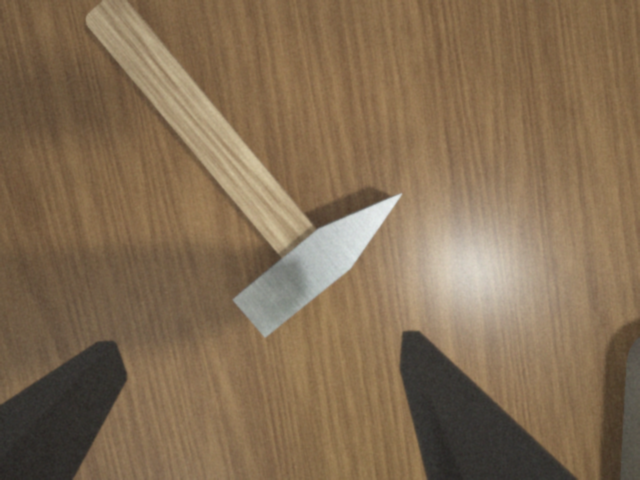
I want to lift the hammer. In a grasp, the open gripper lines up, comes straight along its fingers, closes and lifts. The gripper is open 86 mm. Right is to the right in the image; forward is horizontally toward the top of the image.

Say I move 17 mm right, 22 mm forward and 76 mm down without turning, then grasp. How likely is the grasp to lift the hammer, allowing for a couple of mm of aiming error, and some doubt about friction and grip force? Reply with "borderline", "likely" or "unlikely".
borderline

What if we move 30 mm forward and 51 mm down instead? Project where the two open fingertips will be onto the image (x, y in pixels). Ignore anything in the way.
(184, 246) and (376, 240)

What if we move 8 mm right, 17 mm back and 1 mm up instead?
(148, 414) and (426, 405)
